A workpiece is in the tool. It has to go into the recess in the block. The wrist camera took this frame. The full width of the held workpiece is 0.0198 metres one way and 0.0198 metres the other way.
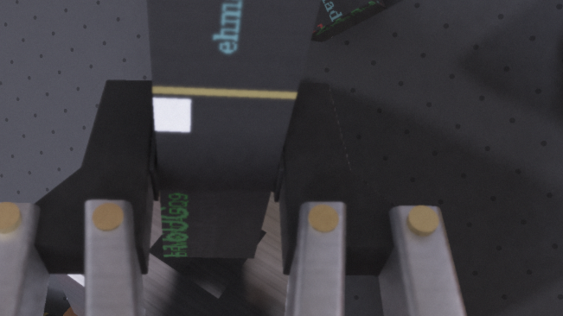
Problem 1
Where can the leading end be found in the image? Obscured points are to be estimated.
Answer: (209, 217)
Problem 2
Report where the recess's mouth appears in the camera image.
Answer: (207, 241)
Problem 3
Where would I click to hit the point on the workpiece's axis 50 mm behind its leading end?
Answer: (221, 83)
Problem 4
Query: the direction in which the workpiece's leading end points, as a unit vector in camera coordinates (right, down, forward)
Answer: [-0.08, 0.53, 0.85]
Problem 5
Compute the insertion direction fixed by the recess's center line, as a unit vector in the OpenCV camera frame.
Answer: [-0.04, 0.58, 0.82]
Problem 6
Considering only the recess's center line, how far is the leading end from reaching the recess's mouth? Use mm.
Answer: 11 mm
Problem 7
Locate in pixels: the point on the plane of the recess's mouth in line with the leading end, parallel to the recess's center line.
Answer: (210, 239)
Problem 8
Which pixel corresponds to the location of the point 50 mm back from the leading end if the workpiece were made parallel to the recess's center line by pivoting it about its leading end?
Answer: (209, 68)
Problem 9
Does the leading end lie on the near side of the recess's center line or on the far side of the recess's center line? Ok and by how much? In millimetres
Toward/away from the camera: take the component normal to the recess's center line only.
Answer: Far side, 1 mm
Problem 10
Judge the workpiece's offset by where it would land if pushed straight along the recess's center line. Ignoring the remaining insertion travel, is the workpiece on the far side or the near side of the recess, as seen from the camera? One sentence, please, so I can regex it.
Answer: It is on the far side.
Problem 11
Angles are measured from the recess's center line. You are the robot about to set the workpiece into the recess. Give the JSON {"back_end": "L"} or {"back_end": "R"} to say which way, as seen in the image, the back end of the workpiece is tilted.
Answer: {"back_end": "R"}
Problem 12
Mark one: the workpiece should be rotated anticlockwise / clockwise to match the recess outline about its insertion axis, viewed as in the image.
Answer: clockwise
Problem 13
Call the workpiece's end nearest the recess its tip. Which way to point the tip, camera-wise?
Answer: Toward the camera.
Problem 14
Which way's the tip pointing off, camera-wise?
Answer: Away from the camera.
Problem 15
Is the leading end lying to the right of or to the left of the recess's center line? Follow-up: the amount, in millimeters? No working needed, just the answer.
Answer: Right, 1 mm
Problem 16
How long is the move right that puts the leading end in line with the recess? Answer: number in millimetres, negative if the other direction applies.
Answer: -1
